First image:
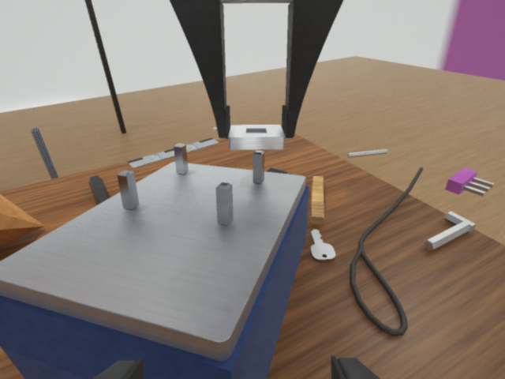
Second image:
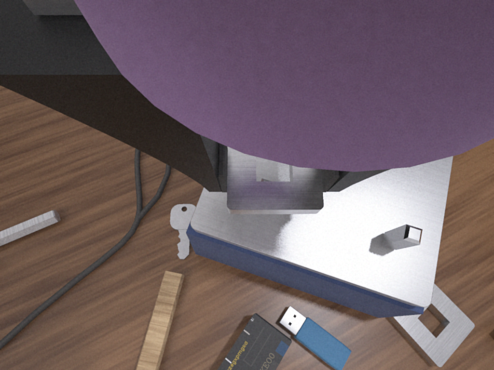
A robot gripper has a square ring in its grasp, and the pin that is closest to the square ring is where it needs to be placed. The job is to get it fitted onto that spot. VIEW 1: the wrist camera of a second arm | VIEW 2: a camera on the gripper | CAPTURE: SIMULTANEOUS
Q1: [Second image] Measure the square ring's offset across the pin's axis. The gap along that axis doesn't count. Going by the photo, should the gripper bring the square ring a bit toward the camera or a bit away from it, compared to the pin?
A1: A bit toward the camera, 4.7 mm.

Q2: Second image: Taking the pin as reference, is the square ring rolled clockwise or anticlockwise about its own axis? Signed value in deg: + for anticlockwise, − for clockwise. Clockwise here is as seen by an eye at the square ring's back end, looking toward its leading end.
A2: 19

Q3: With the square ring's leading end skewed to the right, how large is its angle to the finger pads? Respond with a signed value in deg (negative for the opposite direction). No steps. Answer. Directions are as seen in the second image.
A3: 0
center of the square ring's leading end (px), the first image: (256,142)
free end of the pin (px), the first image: (258,151)
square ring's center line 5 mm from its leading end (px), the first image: (256,135)
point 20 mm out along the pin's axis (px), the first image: (258,123)
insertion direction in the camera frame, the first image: [0.00, 0.92, 0.40]
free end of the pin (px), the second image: (267,186)
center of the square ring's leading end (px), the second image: (272,171)
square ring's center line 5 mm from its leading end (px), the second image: (273,167)
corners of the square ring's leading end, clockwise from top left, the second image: (229,131), (313,131), (319,214), (227,214)
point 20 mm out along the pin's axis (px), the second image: (270,171)
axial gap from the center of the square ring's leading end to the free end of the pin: 0.79 cm
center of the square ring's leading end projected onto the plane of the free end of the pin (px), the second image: (271,177)
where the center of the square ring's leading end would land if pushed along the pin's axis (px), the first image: (256,153)

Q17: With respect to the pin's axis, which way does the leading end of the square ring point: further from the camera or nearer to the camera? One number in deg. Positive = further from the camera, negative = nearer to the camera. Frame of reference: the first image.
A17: 0
